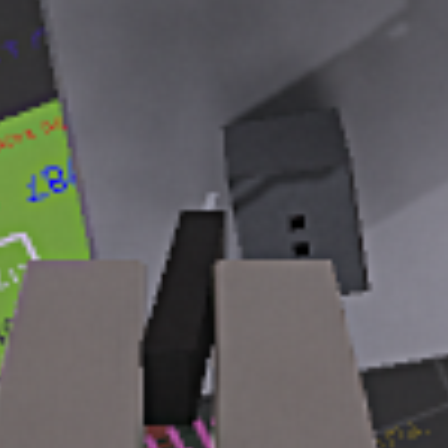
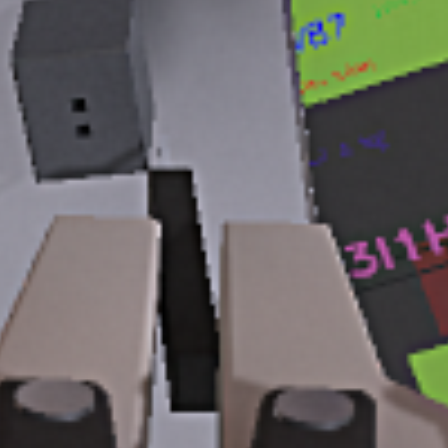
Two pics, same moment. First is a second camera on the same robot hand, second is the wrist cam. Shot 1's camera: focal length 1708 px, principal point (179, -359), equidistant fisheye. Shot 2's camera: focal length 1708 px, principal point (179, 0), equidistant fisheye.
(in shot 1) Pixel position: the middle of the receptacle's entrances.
(299, 236)

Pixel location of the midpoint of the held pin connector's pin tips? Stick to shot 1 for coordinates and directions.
(212, 210)

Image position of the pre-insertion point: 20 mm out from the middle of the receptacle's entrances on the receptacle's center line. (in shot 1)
(318, 352)

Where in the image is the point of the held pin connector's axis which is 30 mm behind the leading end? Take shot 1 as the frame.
(169, 380)

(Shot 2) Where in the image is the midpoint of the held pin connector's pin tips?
(162, 149)

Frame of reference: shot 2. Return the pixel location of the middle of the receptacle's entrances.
(80, 118)

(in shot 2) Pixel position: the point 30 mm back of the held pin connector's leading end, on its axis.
(194, 373)

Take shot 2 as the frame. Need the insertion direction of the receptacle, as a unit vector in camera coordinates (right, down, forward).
[0.03, -0.45, 0.89]

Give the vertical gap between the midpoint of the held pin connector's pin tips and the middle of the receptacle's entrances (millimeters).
0 mm

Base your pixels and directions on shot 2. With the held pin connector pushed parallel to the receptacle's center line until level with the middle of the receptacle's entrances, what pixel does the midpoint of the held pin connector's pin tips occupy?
(162, 148)

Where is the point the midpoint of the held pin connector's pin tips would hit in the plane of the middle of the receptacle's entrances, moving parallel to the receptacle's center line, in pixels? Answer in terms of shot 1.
(212, 209)

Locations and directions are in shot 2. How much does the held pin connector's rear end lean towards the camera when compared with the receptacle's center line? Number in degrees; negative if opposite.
-1

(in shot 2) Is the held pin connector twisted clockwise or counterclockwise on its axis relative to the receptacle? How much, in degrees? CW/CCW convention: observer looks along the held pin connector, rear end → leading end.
Can't tell exactly from this view: somewhere between 24° clockwise and 6° counterclockwise. I'd look again from closer, or from another side.

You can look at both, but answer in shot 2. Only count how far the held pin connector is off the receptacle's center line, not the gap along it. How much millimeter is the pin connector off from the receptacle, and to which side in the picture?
7 mm to the right

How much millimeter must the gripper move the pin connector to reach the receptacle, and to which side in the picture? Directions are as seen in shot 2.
7 mm to the left

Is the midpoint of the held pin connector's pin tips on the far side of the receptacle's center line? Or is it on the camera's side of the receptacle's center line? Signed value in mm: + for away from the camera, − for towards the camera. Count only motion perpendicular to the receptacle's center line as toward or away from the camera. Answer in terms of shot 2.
2

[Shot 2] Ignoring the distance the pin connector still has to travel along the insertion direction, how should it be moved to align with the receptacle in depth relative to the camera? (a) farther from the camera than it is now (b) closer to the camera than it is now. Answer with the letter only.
b

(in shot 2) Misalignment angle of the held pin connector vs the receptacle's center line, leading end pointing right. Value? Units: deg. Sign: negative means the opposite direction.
-7

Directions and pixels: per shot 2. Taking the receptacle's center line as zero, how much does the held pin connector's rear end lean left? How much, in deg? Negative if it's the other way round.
-7

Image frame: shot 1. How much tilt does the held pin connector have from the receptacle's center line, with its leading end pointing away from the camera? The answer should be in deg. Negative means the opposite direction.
2

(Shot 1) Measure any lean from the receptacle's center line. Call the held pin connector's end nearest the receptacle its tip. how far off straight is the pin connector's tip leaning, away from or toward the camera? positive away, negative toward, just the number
+2°
